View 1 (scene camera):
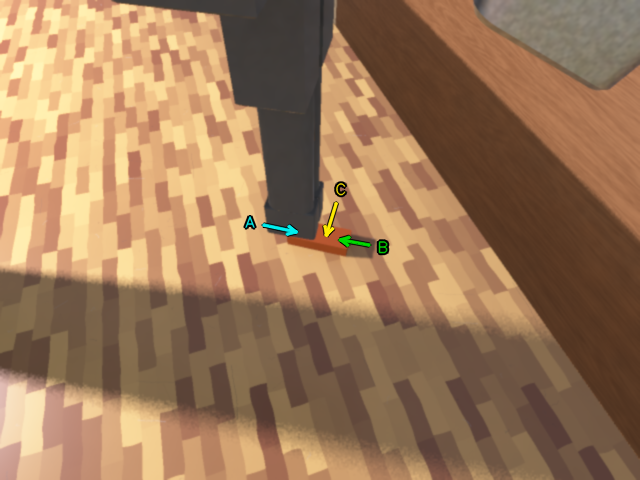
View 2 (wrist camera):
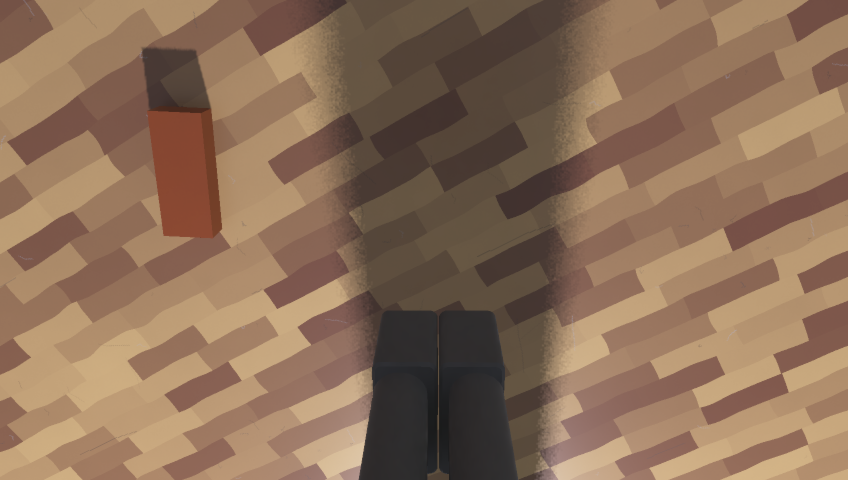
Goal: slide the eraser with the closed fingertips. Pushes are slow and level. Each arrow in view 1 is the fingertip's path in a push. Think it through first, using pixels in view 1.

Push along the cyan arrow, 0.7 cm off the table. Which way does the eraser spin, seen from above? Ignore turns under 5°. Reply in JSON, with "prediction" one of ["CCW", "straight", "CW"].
Center of mass: (319, 237)
Path: (263, 225) to (295, 231)
The line of the push goes through the center of mass.
That leaves almost no lever to turn it.
Answer: {"prediction": "straight"}
